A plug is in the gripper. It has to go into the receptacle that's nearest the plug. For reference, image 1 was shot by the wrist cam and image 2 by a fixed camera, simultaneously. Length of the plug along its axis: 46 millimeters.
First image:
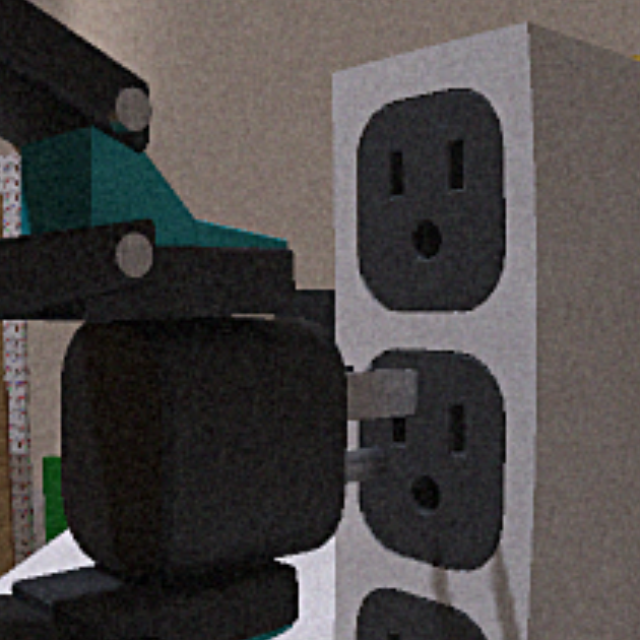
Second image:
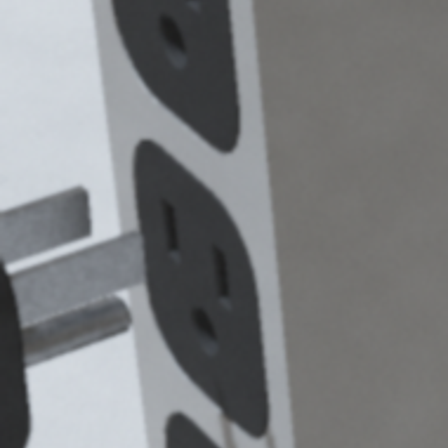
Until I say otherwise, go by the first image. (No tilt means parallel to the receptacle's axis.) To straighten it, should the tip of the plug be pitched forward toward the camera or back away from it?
The tip should be pitched forward toward the camera.

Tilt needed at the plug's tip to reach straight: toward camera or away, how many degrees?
Toward, 3°

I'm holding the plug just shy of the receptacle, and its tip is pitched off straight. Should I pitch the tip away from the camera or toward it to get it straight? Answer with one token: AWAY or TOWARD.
TOWARD

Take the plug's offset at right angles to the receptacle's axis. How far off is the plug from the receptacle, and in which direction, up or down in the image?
6.4 mm up

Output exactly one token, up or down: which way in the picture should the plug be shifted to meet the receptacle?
down
